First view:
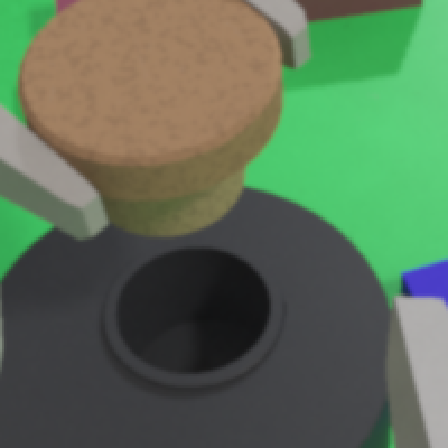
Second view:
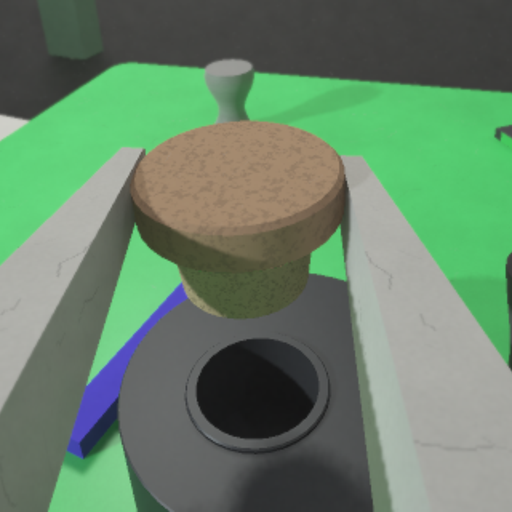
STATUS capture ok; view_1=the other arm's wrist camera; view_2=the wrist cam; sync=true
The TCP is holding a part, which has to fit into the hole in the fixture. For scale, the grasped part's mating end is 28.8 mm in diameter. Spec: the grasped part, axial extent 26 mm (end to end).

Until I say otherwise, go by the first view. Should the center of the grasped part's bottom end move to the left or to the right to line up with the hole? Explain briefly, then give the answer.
Lower end at (167, 176), hole at (193, 308)
Gap along the axis ≈ 35.2 mm
Pushed straight in, it lands at (187, 299)
Its miss has a component of 4.8 px to the left
Scale that way ≈ 5.34 px/mm
Offset = 4.8 / 5.34 = 0.9 mm
=> right
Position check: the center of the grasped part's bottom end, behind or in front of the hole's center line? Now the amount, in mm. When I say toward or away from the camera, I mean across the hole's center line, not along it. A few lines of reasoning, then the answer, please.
The first view: lower end at (167, 176), hole at (193, 308)
The second view: lower end at (245, 273), hole at (257, 384)
Let g be the gap along the axis, d the offset away from the first view's camera, and s the offset to the right in the first view
s ≈ -0.9 mm
In the first view it looks 22.4 mm out along the axis: 0.59 g + 0.81 d = 22.4
In the second view it looks 21.5 mm out along the axis: 0.66 g - 0.57 d + 0.49 s = 21.5
Solving: g = 35.1 mm, d = 2.1 mm
=> behind, 2.1 mm
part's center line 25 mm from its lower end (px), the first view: (148, 66)
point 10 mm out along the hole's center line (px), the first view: (188, 276)
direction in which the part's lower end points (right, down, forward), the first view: [0.07, 0.62, 0.78]
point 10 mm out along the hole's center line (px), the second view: (255, 353)
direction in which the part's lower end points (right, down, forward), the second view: [0.05, 0.89, 0.46]
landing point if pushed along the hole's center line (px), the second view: (254, 392)
